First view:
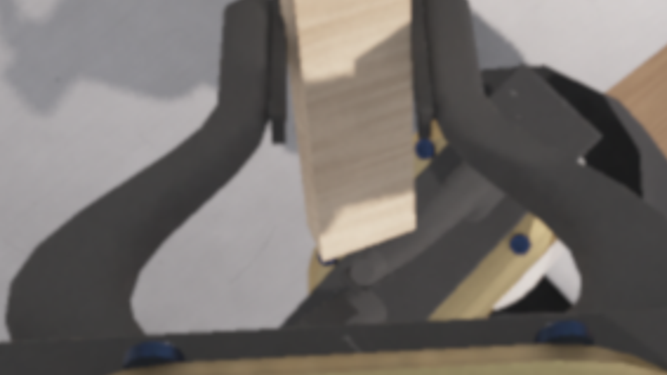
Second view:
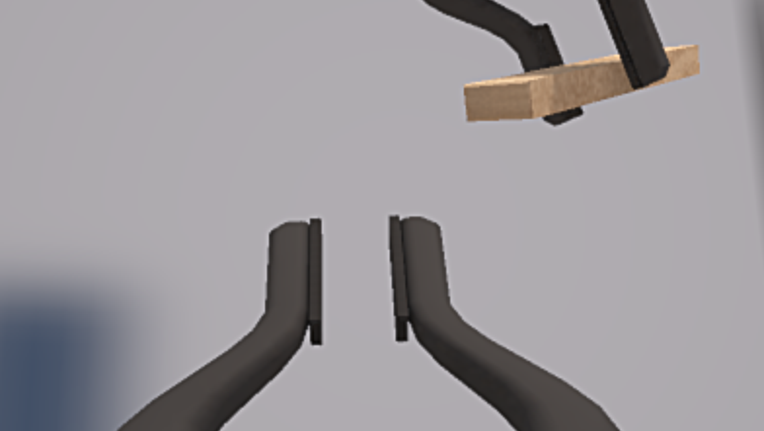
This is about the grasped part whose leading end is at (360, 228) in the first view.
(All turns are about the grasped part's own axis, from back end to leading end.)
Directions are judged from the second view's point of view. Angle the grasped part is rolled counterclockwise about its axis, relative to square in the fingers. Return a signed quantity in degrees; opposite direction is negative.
-19

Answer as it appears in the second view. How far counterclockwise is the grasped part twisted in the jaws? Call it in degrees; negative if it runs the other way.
-19
